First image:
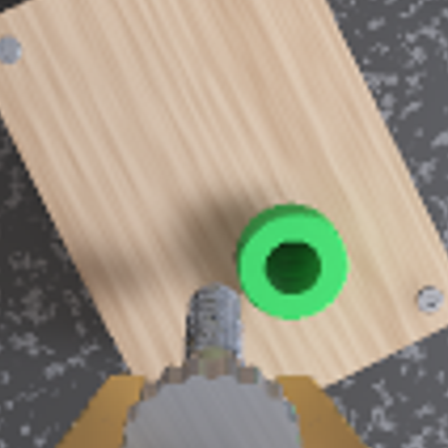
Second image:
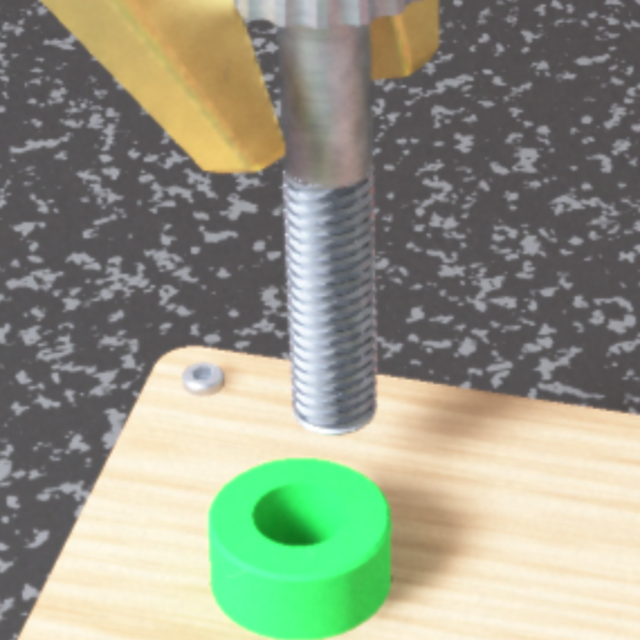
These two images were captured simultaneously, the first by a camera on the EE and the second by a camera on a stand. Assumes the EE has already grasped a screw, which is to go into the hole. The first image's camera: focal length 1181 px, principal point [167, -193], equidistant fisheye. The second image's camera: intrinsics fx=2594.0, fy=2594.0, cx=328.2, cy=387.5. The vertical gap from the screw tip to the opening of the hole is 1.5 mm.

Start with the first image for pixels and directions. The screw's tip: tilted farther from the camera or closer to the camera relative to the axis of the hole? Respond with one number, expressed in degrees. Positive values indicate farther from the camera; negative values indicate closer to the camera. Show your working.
If it were straight, the screw would be seen about 16° from end-on
It's seen about 19° from end-on
Its rear end leans 19 - 16 = 3° farther from the camera, so its tip points closer to the camera
So: -3
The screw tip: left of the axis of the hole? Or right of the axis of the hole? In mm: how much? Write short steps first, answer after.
Tip at [214, 308], hole at [293, 267]
Gap along the axis ≈ 1.5 mm
Pushed straight in, it lands at [214, 305]
Its miss has a component of 84.7 px left
Scale that way ≈ 6.84 px/mm
Offset = 84.7 / 6.84 = 12.4 mm
So: 12.4 mm left
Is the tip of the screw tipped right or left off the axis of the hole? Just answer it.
right
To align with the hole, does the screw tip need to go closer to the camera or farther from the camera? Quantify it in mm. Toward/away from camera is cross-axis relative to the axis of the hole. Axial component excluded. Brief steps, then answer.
The first image: tip at [214, 308], hole at [293, 267]
The second image: tip at [334, 411], hole at [299, 514]
Let g be the gap along the axis, d the offset away from the first image's camera, and s the offset to the right in the first image
s ≈ -12.4 mm
In the first image it looks 2.1 mm out along the axis: 0.26 g + 0.96 d + 0.13 s = 2.1
In the second image it looks 9.4 mm out along the axis: 0.74 g + 0.35 d - 0.57 s = 9.4
Solving: g = 1.5 mm, d = 3.5 mm
So: 3.5 mm closer
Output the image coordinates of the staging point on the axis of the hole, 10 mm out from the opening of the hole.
[299, 285]
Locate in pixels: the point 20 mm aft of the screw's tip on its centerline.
[213, 356]
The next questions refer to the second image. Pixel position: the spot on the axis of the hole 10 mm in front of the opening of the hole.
[297, 428]
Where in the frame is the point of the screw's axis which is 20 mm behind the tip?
[329, 229]
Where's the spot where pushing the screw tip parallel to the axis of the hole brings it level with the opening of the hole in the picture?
[335, 424]
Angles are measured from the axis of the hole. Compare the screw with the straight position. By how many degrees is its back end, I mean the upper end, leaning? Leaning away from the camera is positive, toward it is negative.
+2°
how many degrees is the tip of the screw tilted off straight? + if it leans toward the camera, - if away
+2°
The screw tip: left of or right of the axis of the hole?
right
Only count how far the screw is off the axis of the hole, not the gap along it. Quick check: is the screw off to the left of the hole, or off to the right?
It's off to the right.
